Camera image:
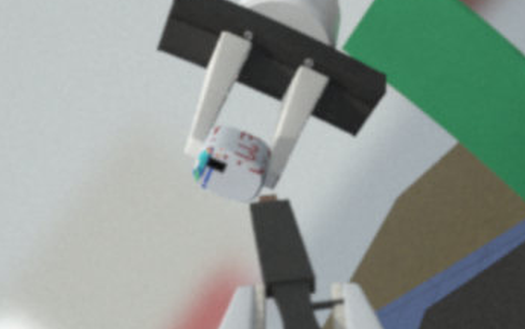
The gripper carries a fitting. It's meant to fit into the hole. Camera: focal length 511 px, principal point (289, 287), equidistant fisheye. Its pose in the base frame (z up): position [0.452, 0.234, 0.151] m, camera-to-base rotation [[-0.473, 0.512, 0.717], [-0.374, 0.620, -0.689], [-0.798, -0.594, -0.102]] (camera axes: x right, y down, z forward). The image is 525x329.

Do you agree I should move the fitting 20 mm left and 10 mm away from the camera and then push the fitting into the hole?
No. Tilt the fitting's tail end 11° left and 19° away from the camera, pivoting on its tip. Twist it 26° clockwise, as seen from its tail end. Then make that move, and push it straight in.
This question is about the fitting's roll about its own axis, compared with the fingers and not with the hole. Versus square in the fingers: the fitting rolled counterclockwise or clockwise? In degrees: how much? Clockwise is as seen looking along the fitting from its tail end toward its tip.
Hard to tell from this view: somewhere between 7° clockwise and 23° counterclockwise. I'd look again from closer, or from another side.
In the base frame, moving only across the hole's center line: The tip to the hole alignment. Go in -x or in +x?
+x
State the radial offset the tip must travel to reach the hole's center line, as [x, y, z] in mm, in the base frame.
[13.3, 5.1, 17.6]
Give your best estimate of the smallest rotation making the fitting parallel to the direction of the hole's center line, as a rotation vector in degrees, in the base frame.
[7, -6, -20]
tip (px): (267, 199)
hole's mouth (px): (216, 165)
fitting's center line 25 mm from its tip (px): (277, 238)
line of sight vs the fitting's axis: 27°
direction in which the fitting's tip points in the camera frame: [-0.15, -0.58, 0.80]
